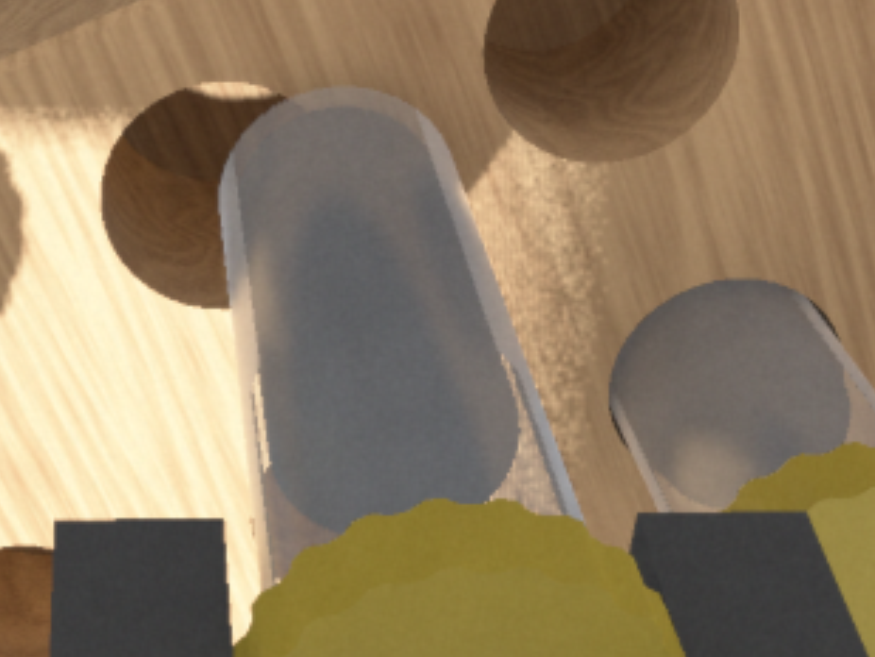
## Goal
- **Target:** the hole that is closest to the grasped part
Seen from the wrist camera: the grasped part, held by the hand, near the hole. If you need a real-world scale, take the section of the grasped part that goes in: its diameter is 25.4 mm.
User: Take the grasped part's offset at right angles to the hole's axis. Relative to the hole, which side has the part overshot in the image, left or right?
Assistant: Right
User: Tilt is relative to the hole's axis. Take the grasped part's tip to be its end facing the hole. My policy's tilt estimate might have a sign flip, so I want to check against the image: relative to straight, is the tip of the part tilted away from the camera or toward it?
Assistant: The tip is tilted toward the camera.
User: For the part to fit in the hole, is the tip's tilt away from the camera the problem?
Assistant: No
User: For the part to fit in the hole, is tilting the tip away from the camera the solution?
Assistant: Yes
